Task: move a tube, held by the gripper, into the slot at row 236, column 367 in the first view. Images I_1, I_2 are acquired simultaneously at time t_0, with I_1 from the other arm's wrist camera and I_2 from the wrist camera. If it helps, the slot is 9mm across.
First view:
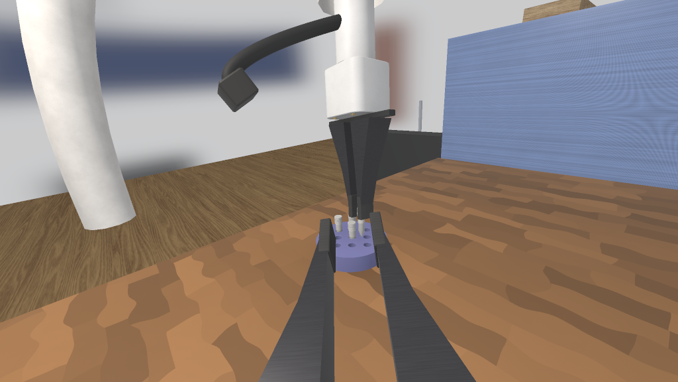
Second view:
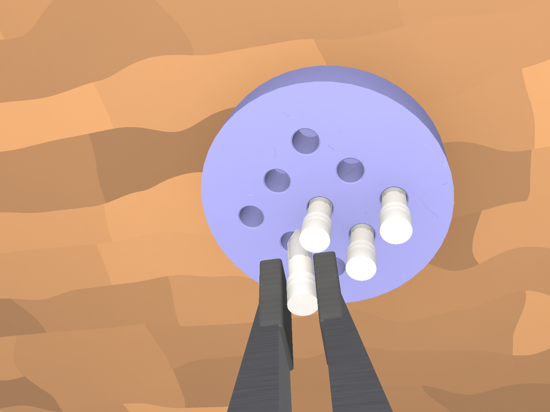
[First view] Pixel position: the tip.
(361, 236)
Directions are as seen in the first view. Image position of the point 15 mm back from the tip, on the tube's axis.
(361, 224)
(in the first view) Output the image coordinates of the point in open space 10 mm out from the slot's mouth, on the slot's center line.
(366, 229)
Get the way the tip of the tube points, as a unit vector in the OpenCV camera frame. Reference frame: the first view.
[0.05, 0.99, 0.15]
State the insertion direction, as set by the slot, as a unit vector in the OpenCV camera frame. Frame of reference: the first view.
[0.07, 0.94, 0.34]
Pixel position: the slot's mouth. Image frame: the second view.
(292, 242)
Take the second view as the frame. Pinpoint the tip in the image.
(298, 230)
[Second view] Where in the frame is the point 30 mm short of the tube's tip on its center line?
(302, 290)
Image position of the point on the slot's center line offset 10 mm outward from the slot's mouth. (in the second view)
(289, 258)
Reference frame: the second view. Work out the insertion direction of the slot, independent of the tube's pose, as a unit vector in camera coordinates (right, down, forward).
[0.16, -0.49, 0.86]
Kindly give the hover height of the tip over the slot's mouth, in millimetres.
2 mm
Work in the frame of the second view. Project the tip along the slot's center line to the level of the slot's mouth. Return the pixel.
(298, 228)
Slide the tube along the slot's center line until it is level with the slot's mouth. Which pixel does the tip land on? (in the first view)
(361, 237)
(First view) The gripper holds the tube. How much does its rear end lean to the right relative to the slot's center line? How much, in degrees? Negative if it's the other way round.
0.8
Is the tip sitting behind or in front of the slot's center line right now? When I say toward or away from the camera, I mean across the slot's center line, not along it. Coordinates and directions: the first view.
in front
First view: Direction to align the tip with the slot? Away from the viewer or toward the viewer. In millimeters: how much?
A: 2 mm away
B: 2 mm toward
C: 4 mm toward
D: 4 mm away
A
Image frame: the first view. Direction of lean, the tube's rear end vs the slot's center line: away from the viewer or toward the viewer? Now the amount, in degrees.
away, 11.6°
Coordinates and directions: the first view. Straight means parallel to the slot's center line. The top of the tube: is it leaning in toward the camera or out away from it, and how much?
Out away from the camera, 11.6 degrees
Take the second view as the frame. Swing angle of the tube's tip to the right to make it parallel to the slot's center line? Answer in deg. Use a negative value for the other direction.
10.5
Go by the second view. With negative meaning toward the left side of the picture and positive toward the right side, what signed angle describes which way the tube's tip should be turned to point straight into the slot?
+10.5°
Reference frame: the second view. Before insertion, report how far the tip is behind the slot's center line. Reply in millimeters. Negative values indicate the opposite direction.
-7
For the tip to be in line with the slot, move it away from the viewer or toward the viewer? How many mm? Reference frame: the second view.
away, 7 mm
